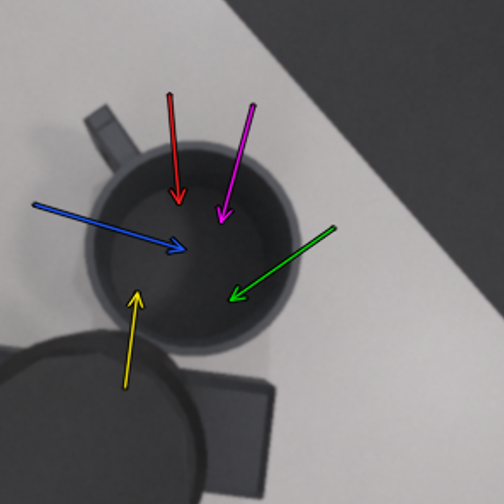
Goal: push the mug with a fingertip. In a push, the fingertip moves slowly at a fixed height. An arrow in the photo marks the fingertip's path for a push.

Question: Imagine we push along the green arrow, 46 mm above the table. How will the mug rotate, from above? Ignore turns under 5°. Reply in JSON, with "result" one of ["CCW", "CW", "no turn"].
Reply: {"result": "CW"}
